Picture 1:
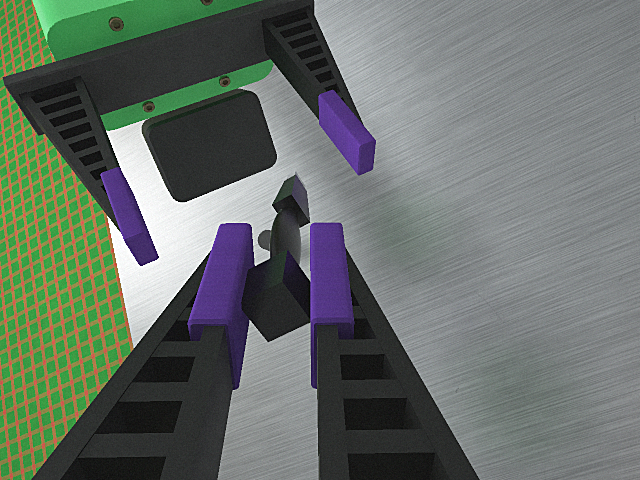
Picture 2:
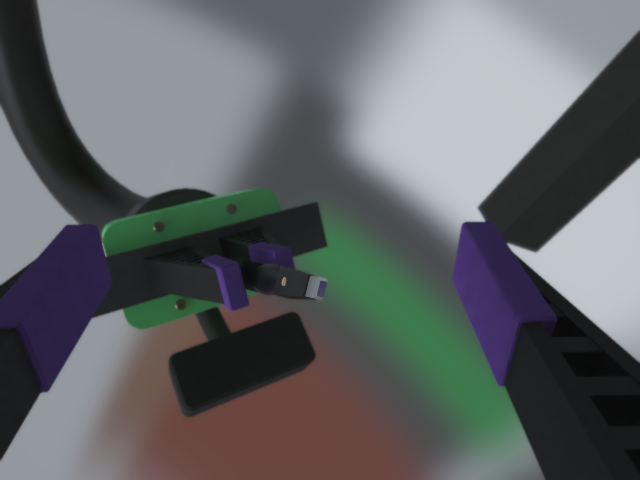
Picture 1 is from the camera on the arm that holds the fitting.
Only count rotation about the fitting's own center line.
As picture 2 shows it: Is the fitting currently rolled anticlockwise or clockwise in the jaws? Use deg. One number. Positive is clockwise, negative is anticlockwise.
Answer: +31

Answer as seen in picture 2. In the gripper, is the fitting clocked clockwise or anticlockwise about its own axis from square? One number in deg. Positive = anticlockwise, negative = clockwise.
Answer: -31

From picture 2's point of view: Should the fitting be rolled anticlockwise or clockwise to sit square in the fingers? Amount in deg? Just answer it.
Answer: anticlockwise, 31°

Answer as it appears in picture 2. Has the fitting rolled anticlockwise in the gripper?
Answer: no
